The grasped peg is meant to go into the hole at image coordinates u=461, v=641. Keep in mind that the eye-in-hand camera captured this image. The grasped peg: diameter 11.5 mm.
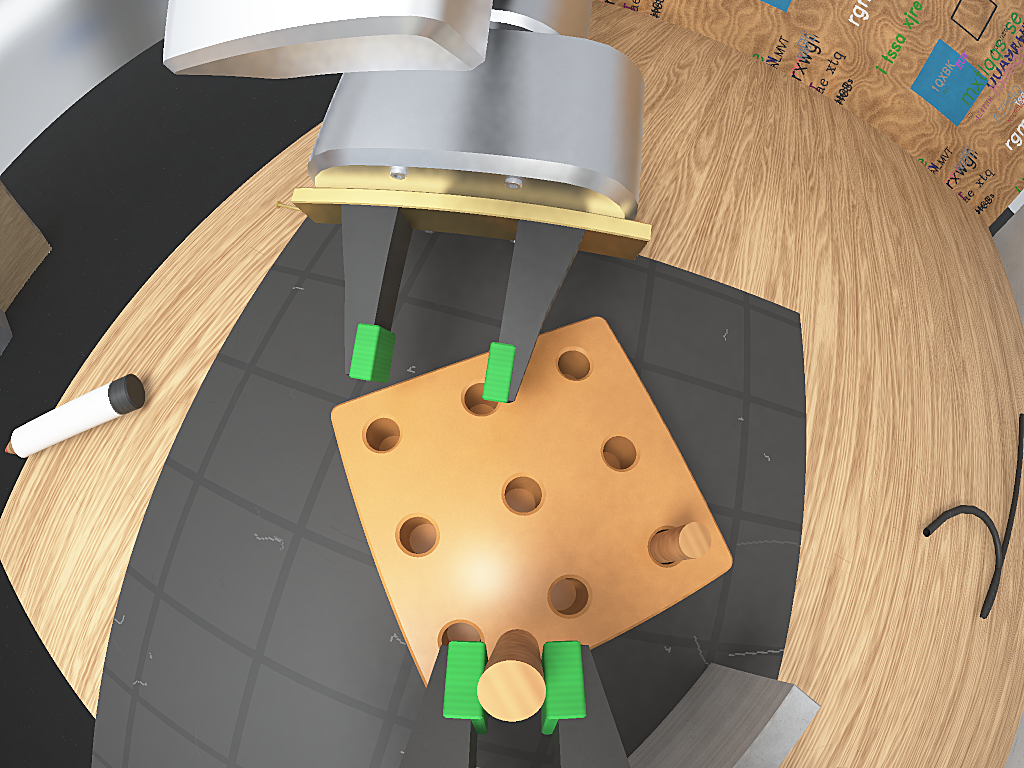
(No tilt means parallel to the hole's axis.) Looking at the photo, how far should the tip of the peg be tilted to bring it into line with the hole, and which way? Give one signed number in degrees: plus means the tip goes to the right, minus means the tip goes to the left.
-5°

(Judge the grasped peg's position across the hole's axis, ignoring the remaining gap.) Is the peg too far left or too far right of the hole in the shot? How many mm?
Right, 16.4 mm

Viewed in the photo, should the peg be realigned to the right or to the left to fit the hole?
Left

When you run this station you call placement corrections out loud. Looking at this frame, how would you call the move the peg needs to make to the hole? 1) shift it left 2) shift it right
1

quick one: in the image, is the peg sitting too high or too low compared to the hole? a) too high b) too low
a

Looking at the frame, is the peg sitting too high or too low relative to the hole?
Too high

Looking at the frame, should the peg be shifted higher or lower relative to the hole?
Lower
